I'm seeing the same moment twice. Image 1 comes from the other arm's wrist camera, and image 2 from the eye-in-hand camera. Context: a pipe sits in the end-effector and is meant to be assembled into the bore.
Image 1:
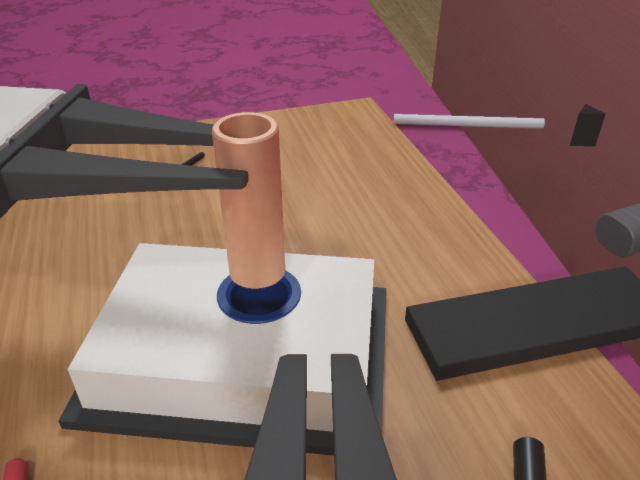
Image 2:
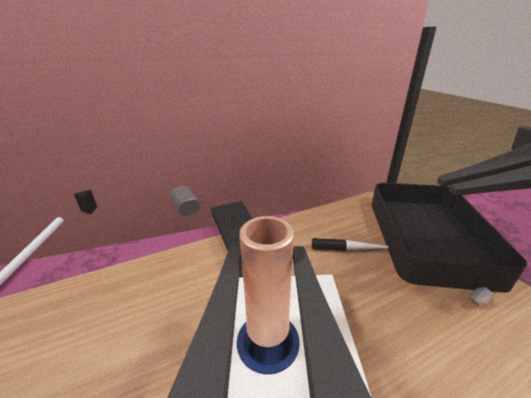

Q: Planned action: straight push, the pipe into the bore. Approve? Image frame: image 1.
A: Yes. It's lined up and straight, so push it straight in.
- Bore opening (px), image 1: (259, 291)
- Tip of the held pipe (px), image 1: (257, 269)
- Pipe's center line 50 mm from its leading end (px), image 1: (250, 183)
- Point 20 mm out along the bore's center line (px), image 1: (256, 261)
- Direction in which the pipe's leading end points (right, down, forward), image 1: [0.00, 0.79, 0.61]
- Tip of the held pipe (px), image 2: (267, 326)
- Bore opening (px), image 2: (268, 339)
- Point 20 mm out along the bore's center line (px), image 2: (267, 321)
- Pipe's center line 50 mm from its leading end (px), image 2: (267, 270)
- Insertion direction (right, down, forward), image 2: [0.01, 0.87, 0.50]
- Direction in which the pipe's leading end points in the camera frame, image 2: [0.01, 0.87, 0.50]
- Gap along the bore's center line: 14.8 mm
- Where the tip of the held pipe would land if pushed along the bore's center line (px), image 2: (268, 339)
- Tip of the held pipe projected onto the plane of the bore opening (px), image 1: (259, 291)
